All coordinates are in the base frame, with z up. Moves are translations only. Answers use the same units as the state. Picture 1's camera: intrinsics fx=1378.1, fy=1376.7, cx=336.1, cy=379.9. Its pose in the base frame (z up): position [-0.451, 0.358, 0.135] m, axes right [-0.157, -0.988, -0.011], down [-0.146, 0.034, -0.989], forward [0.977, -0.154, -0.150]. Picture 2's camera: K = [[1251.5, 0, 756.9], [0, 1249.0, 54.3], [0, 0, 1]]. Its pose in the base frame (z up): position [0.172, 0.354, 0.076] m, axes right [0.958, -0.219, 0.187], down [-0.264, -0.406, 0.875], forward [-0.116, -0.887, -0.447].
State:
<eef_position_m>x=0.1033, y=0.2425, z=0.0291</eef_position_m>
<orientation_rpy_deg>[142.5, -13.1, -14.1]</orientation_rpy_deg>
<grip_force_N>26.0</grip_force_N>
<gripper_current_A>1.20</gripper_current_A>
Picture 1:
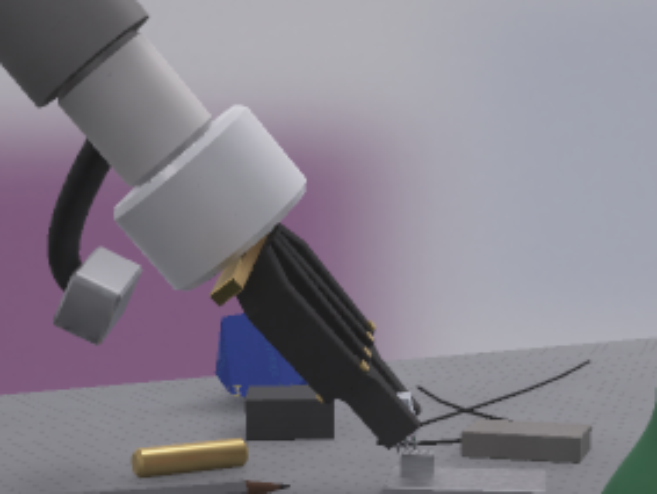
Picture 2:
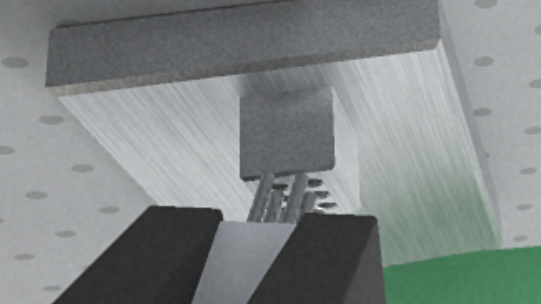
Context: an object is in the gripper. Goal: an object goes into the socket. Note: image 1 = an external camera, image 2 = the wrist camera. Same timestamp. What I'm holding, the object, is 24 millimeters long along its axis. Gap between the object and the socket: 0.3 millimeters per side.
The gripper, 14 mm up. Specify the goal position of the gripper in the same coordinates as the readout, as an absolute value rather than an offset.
x=0.1033, y=0.2425, z=0.0431
